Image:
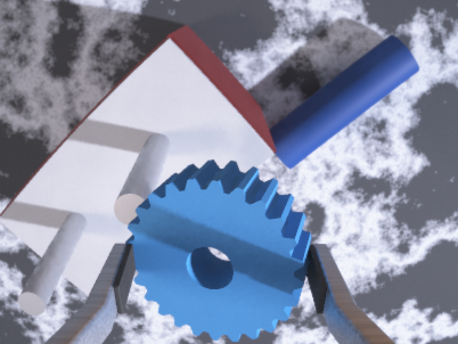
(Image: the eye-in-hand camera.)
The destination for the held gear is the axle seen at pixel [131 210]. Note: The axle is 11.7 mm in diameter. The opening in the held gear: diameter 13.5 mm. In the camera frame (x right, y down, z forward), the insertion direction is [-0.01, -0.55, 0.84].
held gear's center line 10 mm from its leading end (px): (216, 257)
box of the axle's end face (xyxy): [113, 193, 148, 225]
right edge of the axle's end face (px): (148, 213)
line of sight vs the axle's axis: 29°
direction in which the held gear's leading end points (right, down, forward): [0.29, -0.50, 0.82]
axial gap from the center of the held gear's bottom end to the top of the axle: 11.9 mm
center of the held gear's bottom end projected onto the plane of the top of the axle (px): (226, 222)
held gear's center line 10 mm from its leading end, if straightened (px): (227, 259)

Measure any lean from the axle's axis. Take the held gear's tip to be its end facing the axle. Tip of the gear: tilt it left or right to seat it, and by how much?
Left by 17°
